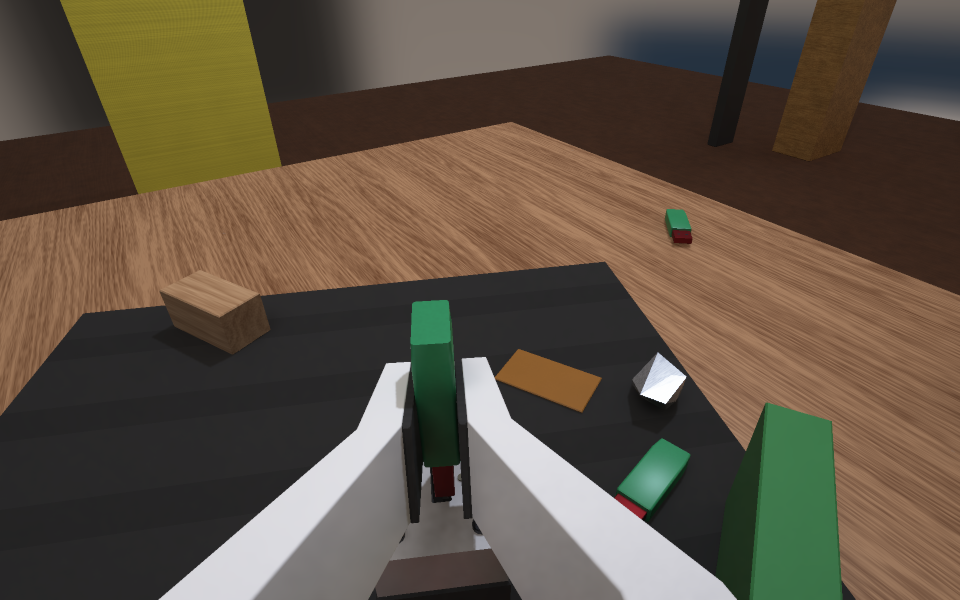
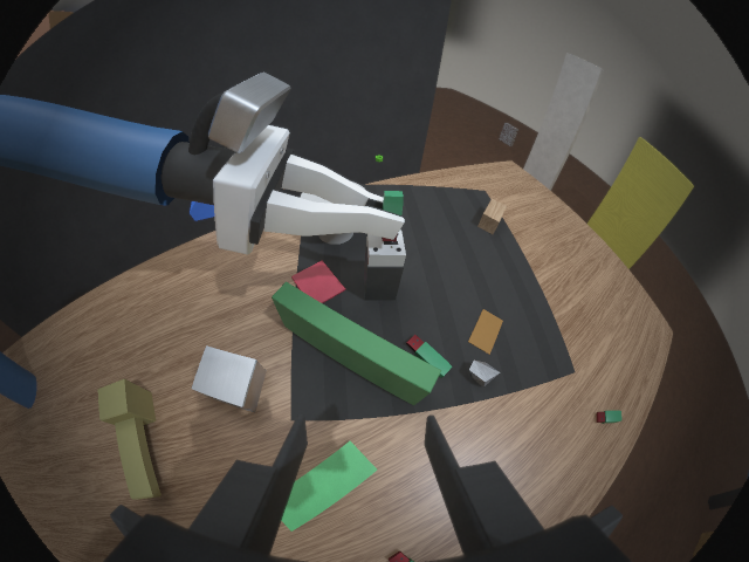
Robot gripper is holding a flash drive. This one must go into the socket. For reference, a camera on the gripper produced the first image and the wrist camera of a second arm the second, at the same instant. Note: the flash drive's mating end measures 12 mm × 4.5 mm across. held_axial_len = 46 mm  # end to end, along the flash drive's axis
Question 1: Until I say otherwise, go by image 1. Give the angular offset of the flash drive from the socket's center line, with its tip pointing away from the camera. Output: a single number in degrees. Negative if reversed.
2
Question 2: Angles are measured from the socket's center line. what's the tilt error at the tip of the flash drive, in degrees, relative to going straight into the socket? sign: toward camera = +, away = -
-2°
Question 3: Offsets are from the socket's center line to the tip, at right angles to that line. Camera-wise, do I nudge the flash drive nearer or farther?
farther
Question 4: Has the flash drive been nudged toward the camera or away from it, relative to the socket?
Toward it
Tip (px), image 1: [444, 474]
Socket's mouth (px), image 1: [440, 480]
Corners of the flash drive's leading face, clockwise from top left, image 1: [434, 454], [453, 452], [455, 496], [435, 498]
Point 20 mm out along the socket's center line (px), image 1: [435, 422]
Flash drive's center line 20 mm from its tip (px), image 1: [439, 416]
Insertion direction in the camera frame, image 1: [0.02, 0.83, 0.56]
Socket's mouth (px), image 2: [390, 242]
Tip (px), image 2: [389, 239]
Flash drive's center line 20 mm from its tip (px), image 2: [391, 221]
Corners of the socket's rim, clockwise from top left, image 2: [383, 240], [397, 240], [398, 244], [383, 244]
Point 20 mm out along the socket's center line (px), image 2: [393, 225]
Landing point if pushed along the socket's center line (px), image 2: [388, 243]
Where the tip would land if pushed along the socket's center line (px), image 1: [445, 487]
